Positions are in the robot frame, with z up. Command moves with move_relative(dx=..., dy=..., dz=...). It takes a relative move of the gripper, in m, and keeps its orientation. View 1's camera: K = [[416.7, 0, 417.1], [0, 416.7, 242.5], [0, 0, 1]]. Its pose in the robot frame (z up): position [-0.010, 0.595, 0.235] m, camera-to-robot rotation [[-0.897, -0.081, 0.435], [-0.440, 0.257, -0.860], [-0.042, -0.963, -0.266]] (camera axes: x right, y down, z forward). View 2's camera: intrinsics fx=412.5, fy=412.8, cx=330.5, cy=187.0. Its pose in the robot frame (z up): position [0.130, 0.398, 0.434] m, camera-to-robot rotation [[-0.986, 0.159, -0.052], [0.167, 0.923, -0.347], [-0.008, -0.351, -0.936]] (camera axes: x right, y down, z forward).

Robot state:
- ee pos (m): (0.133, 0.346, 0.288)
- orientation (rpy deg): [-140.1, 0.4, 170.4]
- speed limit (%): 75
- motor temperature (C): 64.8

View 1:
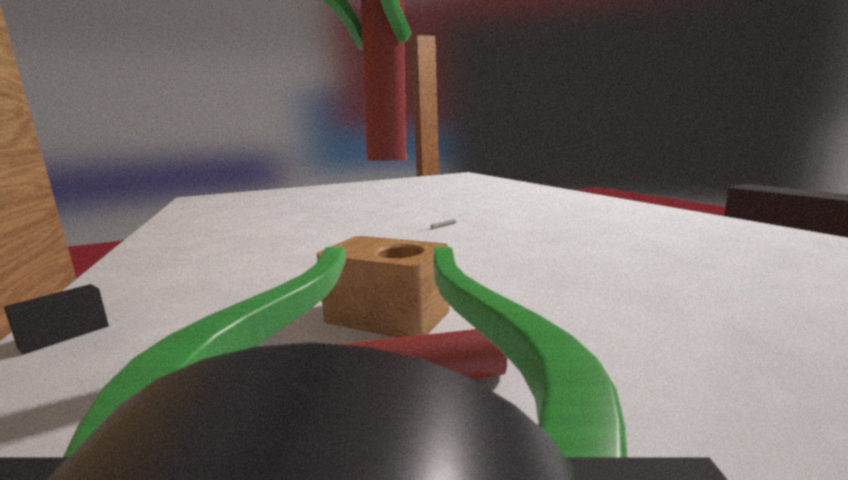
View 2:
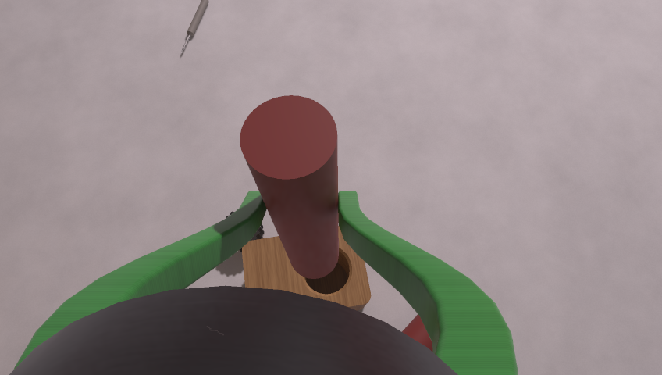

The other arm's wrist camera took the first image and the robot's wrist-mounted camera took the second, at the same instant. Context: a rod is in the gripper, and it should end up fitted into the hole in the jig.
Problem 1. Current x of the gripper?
0.133 m
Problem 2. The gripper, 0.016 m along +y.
move_relative(dx=0.000, dy=0.016, dz=0.000)
